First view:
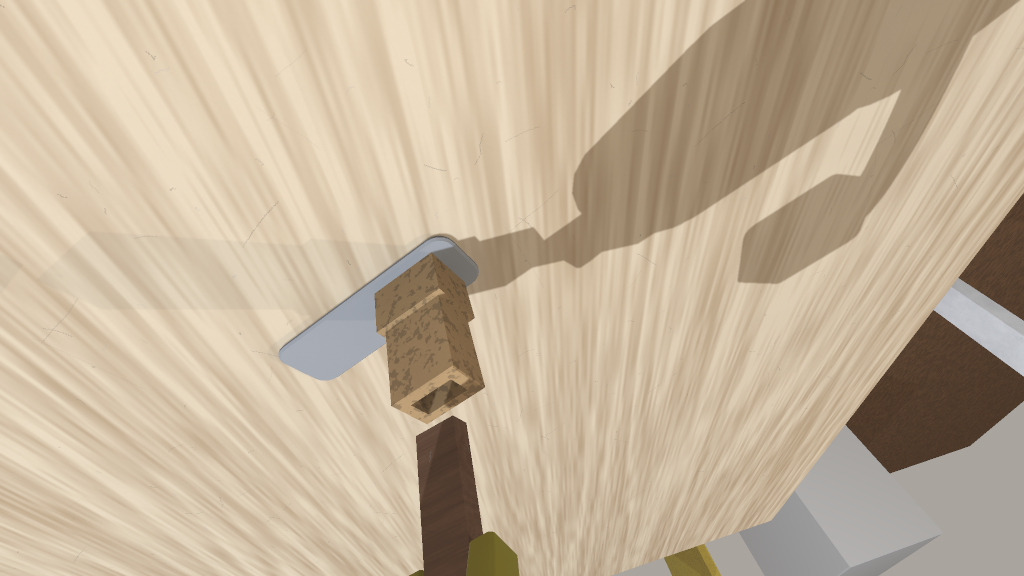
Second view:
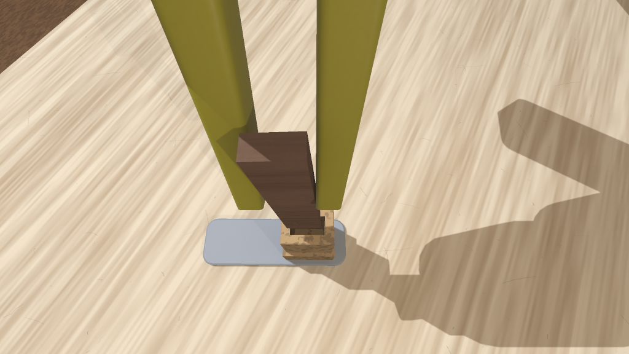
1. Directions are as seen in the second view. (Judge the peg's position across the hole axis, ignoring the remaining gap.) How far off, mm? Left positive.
1.3 mm
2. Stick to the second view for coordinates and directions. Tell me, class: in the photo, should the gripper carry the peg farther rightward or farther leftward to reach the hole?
It should carry it farther rightward.
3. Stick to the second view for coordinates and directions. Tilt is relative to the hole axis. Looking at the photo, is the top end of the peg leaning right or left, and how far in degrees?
Left, 4°
